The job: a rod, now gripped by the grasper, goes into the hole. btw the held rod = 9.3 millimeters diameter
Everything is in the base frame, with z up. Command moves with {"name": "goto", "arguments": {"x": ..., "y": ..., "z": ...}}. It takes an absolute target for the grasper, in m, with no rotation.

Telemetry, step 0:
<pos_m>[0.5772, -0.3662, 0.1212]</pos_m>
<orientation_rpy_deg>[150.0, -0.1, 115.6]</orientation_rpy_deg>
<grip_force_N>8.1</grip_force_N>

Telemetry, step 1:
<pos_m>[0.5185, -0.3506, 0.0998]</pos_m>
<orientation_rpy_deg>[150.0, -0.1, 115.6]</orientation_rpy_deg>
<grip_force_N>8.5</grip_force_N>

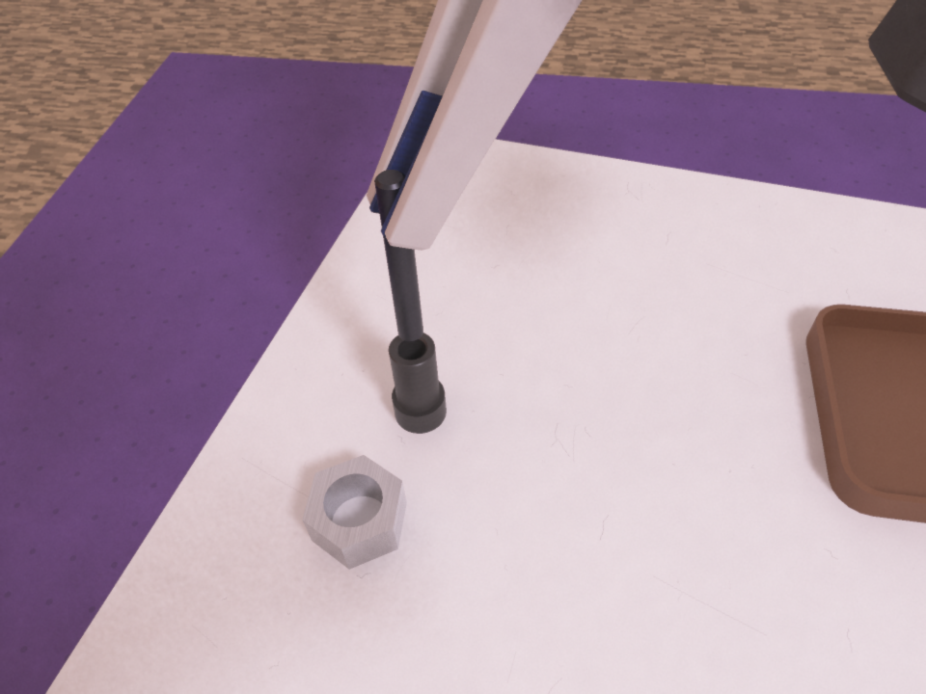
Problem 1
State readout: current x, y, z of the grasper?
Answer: [0.5185, -0.3506, 0.0998]
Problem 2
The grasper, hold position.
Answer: {"name": "goto", "arguments": {"x": 0.5185, "y": -0.3506, "z": 0.0998}}
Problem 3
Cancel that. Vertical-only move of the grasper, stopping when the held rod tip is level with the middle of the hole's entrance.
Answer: {"name": "goto", "arguments": {"x": 0.5185, "y": -0.3506, "z": 0.0919}}
